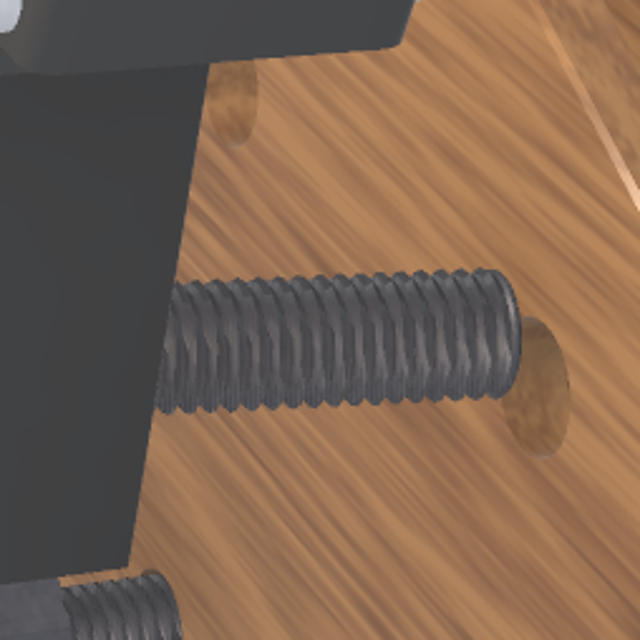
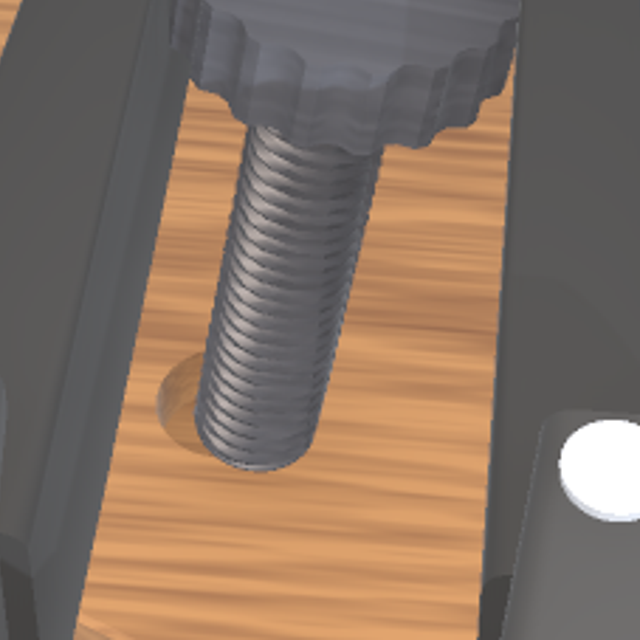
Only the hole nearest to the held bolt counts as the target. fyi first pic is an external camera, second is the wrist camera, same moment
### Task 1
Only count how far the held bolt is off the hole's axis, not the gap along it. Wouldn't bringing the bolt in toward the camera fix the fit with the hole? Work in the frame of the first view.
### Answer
Yes
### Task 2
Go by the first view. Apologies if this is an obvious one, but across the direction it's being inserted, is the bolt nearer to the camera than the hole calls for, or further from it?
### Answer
further
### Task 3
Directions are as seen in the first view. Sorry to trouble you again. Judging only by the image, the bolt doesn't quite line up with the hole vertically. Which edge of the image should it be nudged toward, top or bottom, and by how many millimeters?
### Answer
Bottom, 3.5 mm
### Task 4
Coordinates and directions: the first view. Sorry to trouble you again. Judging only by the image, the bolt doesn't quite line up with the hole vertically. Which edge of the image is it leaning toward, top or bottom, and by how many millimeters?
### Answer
Top, 3.5 mm
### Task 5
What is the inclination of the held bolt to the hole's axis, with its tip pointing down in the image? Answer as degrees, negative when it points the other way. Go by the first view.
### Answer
+4
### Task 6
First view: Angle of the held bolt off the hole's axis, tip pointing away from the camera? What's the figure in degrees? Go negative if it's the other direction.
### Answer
-7
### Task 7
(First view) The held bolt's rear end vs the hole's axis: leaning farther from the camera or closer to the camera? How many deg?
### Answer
Farther, 7°
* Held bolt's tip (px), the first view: [499, 332]
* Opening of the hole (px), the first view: [534, 387]
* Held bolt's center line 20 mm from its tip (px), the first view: [179, 347]
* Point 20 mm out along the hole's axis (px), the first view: [233, 424]
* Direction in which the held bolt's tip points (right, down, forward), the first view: [0.95, -0.03, 0.32]
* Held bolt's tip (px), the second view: [254, 422]
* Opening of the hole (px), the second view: [223, 401]
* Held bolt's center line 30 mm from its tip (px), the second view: [325, 90]
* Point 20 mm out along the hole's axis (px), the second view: [215, 189]
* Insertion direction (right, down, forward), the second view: [-0.02, 0.78, 0.63]
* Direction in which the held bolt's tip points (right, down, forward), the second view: [-0.17, 0.77, 0.62]
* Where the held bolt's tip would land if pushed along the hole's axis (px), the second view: [255, 437]
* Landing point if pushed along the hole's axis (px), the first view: [521, 330]
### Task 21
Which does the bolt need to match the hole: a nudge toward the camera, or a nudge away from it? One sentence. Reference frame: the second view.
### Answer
It needs a nudge away from the camera.
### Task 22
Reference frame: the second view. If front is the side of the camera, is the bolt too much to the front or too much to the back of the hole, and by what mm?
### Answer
Too much to the front, 3.0 mm.
